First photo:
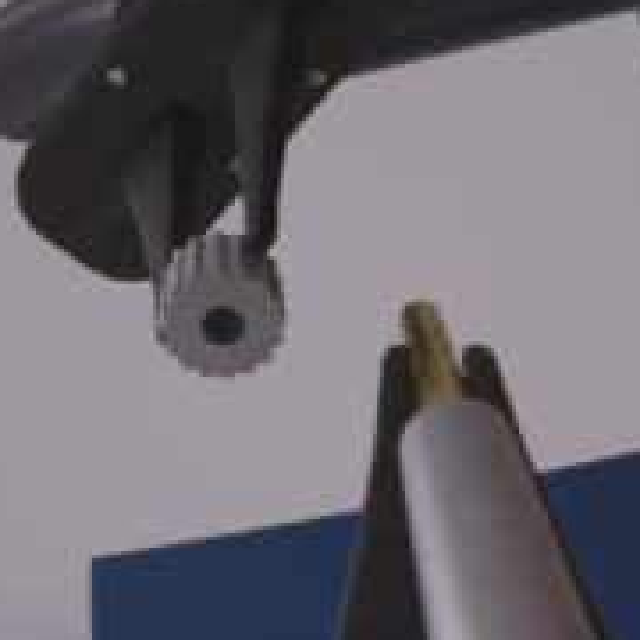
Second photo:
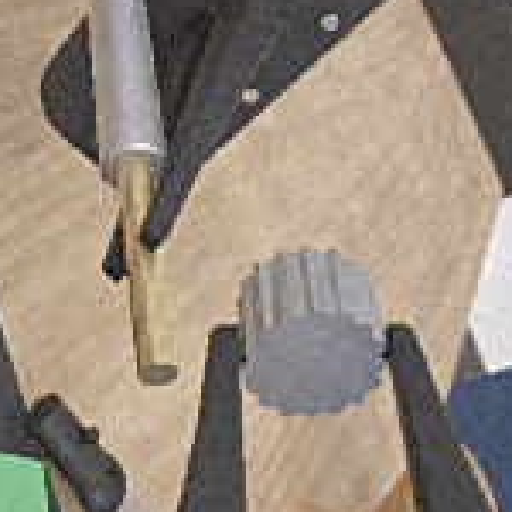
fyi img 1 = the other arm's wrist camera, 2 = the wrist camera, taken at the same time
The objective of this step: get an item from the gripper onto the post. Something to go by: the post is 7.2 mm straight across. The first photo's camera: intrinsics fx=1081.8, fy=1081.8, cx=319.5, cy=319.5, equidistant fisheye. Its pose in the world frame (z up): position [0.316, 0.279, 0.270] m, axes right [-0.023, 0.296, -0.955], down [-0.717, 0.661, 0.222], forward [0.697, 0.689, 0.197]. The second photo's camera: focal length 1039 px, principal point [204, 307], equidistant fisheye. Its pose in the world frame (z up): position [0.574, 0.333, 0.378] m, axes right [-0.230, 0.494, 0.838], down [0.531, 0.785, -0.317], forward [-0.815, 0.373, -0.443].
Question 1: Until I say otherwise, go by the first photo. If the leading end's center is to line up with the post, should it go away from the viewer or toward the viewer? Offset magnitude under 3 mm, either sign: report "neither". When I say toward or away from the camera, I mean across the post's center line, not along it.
neither

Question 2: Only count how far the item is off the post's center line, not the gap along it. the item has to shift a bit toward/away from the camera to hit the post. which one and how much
toward, 2.3 mm

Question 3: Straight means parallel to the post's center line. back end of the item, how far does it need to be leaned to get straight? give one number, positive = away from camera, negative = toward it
+13°

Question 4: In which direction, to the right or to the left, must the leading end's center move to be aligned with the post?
right

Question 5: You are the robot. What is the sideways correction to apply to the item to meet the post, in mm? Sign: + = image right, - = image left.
+32.5 mm

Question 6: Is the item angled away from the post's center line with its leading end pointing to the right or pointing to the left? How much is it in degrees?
right, 5°

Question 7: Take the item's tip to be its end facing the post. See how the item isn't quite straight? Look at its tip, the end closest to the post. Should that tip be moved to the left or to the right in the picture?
Left
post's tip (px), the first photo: [420, 321]
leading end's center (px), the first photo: [222, 326]
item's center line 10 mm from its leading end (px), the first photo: [222, 297]
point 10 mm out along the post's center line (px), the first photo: [415, 304]
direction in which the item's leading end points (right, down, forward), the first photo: [0.08, 0.51, -0.86]
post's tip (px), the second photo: [158, 374]
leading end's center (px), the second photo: [305, 301]
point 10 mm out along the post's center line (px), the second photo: [164, 424]
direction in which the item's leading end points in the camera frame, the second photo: [-0.01, -0.65, 0.76]
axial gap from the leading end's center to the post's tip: 4.8 mm
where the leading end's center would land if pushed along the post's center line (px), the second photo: [300, 277]
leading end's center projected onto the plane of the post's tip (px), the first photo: [220, 335]

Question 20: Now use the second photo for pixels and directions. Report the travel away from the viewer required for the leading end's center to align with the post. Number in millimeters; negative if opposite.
20.3

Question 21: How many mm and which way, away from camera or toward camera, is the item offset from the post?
20.3 mm toward the camera.

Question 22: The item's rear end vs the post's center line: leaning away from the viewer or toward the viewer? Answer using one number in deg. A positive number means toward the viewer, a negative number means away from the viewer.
13
